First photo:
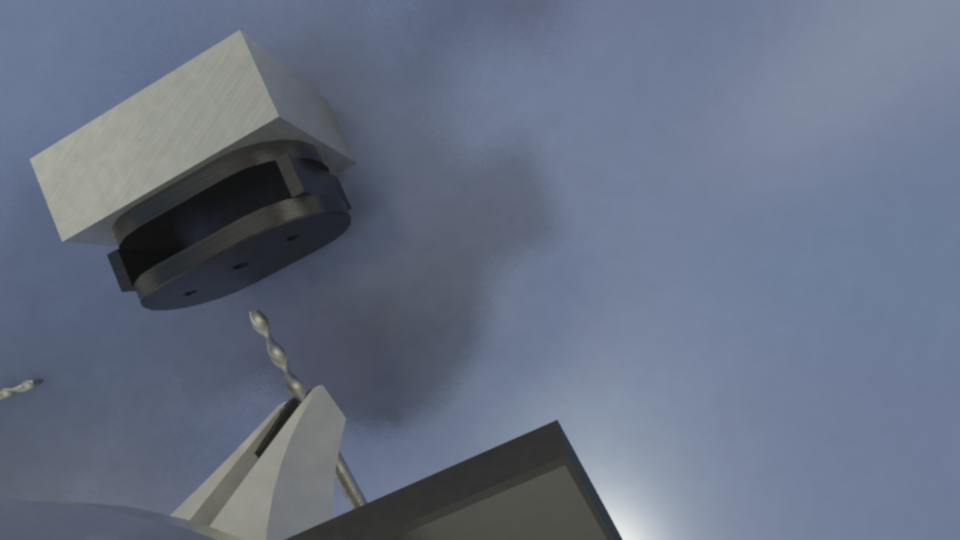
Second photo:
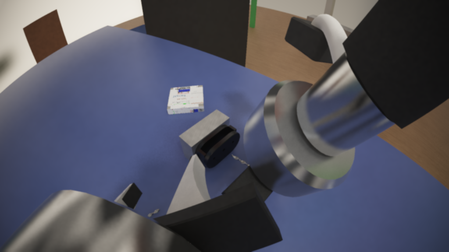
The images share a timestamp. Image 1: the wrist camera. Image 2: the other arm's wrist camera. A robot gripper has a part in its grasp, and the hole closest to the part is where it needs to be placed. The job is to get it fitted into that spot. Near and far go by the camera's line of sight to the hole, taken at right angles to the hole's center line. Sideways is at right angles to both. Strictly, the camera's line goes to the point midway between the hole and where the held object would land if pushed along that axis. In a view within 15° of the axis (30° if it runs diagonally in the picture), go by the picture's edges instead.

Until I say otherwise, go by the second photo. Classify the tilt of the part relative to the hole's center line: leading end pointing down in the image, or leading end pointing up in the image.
Down

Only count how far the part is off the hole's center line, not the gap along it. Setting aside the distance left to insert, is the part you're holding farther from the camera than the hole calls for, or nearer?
Nearer

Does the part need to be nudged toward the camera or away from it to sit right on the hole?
Away from it

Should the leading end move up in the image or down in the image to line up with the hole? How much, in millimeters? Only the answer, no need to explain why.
Down, 0.6 mm

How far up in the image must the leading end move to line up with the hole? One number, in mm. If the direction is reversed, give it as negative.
-0.6

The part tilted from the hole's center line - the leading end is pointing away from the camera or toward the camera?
Toward

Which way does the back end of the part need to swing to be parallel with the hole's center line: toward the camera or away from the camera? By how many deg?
Toward, 2 degrees
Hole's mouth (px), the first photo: (240, 265)
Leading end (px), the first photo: (254, 311)
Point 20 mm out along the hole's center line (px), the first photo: (273, 343)
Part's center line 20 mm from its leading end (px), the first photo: (295, 387)
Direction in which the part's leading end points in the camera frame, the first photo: [-0.52, -0.85, 0.11]
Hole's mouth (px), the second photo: (223, 149)
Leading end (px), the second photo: (232, 155)
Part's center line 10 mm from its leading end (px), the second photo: (239, 160)
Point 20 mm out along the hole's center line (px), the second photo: (238, 160)
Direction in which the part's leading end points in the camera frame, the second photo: [-0.80, -0.44, 0.41]
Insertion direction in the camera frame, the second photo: [-0.73, -0.50, 0.46]
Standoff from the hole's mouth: 11.7 mm
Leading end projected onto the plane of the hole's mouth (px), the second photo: (223, 149)
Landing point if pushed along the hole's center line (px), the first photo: (234, 266)

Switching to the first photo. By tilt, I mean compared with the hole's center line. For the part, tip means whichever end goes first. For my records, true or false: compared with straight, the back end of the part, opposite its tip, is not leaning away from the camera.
True

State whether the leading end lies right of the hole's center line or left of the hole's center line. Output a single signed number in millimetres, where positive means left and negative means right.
1.2

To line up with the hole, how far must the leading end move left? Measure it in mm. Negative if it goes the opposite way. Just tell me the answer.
-1.2
